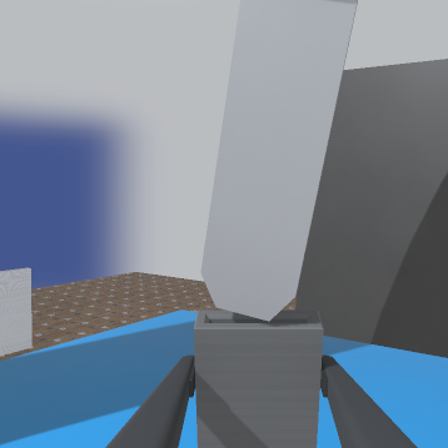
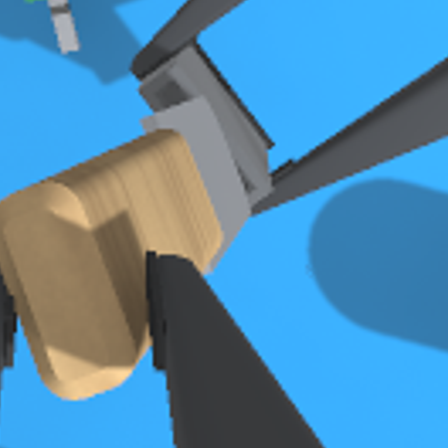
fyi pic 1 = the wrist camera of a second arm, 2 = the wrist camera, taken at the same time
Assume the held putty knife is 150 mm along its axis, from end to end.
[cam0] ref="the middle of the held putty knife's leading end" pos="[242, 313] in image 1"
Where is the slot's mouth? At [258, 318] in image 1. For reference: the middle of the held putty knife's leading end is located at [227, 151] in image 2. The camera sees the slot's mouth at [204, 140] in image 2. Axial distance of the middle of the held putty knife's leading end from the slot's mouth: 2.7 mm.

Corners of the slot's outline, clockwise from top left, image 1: [209, 315], [307, 315], [308, 321], [208, 321]
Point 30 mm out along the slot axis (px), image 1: [259, 201]
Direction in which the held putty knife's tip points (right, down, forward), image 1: [-0.17, 0.94, 0.30]
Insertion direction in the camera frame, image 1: [-0.01, 0.95, 0.31]
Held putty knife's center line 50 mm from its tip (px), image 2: [195, 178]
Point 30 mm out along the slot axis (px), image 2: [202, 175]
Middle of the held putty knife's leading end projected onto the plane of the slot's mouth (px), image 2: [227, 149]
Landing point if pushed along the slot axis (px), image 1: [242, 323]
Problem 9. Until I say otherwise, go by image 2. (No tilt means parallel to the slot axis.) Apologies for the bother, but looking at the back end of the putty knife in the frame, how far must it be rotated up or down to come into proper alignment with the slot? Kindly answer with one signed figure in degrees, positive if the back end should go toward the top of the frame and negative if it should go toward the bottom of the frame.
-6.8°
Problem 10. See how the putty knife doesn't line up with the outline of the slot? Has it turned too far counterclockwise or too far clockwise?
clockwise
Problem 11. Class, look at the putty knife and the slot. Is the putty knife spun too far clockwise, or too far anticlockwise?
clockwise
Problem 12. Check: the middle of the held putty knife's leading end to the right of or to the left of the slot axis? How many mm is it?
Right, 4 mm
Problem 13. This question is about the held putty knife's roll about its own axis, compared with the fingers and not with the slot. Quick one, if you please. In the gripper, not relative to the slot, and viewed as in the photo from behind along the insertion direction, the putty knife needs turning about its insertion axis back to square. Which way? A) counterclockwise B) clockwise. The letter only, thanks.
B
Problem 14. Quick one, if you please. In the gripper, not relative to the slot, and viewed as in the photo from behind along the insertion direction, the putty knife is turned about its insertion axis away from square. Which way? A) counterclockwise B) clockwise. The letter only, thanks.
A
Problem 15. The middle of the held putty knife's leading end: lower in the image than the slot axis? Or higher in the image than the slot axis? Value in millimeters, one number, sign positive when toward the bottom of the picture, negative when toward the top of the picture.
1
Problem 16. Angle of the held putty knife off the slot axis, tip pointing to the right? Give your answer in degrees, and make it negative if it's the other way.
5.8
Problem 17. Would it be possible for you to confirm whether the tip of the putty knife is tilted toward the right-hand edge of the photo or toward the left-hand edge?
It is tilted toward the right-hand edge.
